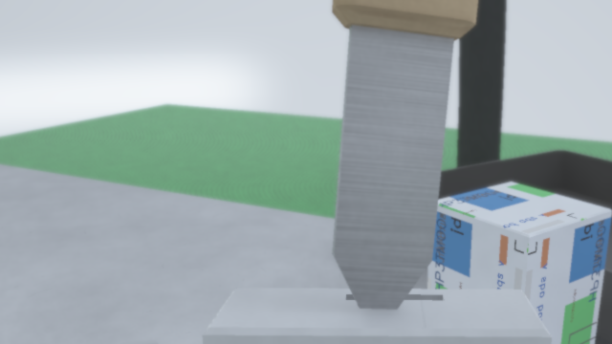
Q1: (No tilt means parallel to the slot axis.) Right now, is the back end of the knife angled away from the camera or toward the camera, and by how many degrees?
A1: Away from the camera, 7 degrees
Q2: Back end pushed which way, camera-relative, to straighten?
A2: Toward the camera.
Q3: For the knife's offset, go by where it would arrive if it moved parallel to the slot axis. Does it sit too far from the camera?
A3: No.
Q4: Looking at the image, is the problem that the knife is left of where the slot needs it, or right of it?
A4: It's left of it.
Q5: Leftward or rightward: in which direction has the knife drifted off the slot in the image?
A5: Leftward
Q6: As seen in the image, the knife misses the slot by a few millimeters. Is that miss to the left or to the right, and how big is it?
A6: To the left, 2.6 mm
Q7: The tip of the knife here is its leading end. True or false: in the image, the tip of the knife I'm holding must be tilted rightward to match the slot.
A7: True
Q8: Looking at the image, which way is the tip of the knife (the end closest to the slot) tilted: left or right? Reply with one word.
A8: left
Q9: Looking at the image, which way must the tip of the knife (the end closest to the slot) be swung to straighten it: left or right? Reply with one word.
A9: right
